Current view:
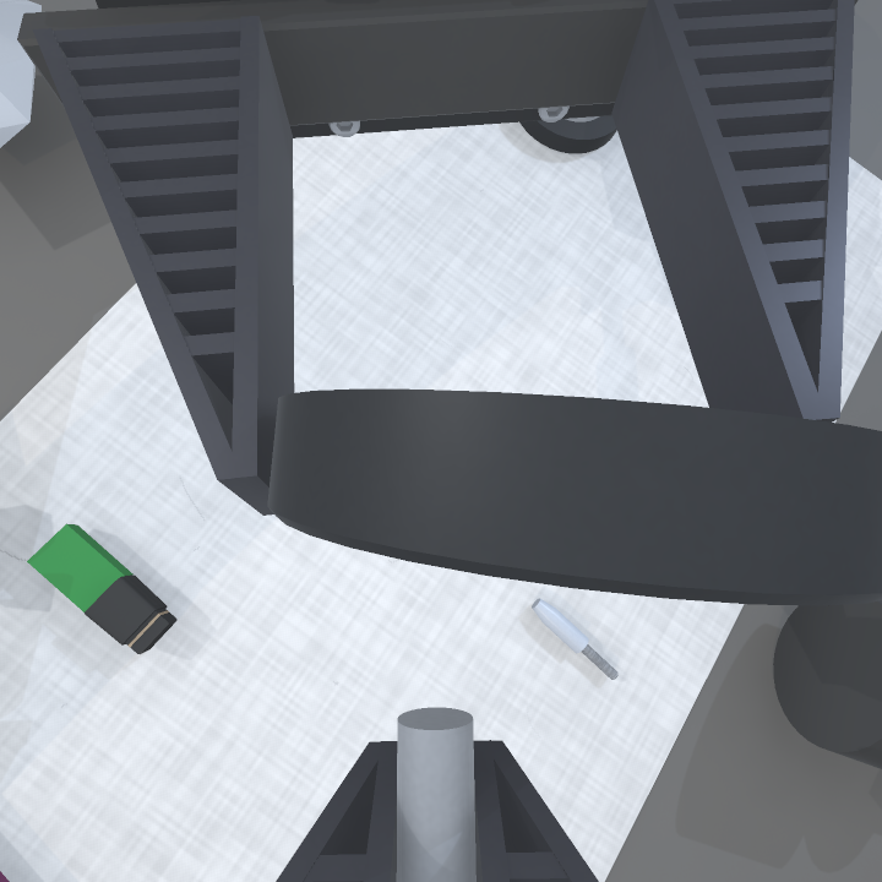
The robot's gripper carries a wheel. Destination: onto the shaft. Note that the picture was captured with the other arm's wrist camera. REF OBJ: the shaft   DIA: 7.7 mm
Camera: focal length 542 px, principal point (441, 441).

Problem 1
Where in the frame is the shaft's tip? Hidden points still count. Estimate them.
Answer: (435, 718)
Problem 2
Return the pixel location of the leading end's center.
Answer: (552, 529)
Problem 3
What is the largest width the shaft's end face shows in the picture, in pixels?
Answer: 76
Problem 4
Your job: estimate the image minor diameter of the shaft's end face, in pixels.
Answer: 23
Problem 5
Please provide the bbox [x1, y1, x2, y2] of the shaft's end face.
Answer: [397, 707, 473, 730]
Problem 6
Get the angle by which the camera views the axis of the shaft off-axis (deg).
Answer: 74
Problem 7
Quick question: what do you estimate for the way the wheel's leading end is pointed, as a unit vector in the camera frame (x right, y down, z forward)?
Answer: [-0.09, 1.00, -0.03]
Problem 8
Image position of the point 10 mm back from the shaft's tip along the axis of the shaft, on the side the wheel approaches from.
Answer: (434, 614)
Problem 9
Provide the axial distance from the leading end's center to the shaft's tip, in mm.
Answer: 18.6
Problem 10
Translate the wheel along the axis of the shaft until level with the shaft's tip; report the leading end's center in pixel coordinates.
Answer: (562, 726)
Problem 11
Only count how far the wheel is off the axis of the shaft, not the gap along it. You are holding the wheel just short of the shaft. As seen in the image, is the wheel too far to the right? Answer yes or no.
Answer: Yes
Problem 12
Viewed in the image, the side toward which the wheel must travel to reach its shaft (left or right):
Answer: Left
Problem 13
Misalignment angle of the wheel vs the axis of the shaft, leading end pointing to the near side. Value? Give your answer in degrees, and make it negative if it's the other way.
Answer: -9
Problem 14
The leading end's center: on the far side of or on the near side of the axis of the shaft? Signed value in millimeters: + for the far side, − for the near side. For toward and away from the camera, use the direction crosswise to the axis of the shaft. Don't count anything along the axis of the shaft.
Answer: -1.9
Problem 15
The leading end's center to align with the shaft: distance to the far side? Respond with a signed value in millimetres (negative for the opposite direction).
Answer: 1.9
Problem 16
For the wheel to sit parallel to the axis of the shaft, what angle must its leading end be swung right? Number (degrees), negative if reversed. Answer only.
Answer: 7
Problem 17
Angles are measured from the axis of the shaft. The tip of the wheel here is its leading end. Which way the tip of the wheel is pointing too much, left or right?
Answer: It points too much to the left.
